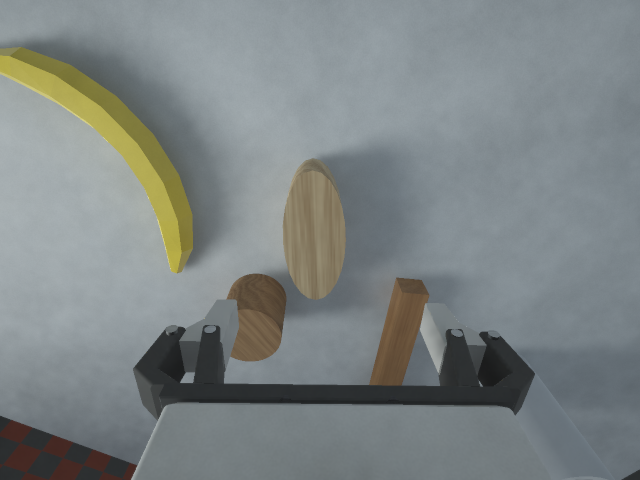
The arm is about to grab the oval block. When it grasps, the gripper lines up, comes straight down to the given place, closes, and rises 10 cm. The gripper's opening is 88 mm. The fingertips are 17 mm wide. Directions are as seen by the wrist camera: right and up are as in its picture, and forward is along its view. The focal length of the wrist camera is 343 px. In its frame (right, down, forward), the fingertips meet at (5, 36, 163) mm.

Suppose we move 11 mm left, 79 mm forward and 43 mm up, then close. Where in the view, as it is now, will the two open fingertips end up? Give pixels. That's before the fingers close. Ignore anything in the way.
(249, 228) and (373, 230)

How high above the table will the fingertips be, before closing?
23 mm

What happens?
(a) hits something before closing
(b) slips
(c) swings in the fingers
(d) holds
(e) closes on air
d
